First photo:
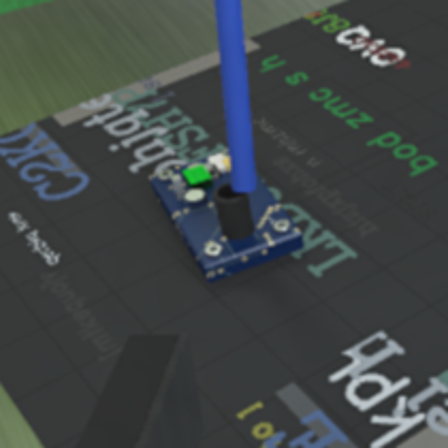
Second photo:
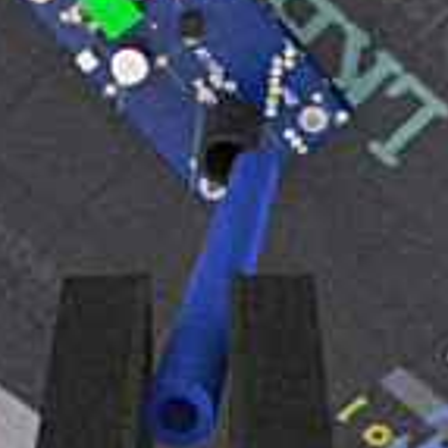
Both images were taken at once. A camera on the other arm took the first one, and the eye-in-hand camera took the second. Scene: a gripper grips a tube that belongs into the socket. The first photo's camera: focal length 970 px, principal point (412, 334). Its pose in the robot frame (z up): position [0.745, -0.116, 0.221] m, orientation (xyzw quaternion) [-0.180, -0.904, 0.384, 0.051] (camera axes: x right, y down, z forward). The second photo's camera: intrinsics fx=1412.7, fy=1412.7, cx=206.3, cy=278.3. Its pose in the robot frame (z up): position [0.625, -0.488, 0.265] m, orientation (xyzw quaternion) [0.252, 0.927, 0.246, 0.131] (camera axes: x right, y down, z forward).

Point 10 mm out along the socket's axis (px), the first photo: (224, 167)

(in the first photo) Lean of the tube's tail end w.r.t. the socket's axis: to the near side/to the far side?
Far side
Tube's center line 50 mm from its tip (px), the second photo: (231, 246)
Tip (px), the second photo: (255, 169)
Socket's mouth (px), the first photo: (229, 191)
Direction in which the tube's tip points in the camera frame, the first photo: [-0.01, 0.85, 0.52]

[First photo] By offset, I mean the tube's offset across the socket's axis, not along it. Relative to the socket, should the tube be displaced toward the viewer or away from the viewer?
Away from the viewer
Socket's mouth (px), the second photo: (226, 161)
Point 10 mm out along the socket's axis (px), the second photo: (220, 185)
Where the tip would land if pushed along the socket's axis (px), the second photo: (256, 164)
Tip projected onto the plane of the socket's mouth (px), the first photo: (245, 193)

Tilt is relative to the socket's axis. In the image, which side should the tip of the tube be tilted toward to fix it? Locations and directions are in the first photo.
Right

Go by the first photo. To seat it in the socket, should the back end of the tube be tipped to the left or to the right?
left
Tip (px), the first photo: (244, 187)
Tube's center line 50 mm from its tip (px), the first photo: (231, 40)
